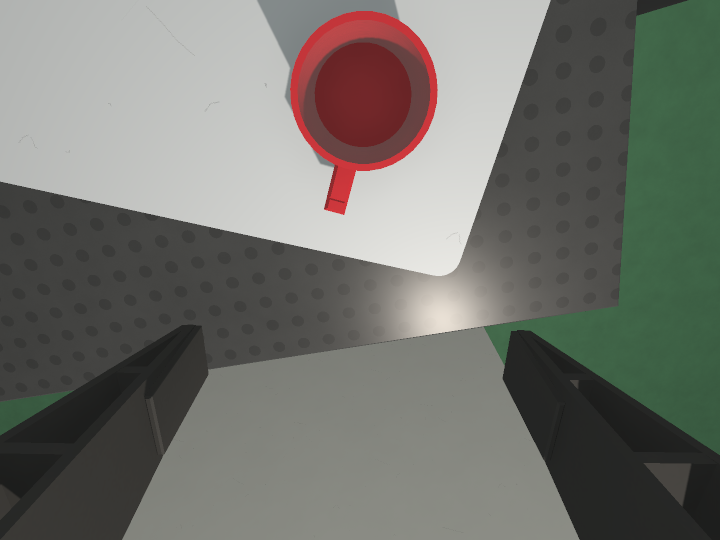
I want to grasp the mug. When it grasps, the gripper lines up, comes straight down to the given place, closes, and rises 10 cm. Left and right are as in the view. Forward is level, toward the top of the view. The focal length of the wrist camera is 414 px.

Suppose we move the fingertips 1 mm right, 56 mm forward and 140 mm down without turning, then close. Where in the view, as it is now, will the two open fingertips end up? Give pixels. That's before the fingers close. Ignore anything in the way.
(285, 108) and (436, 111)

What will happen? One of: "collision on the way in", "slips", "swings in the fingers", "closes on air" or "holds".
holds
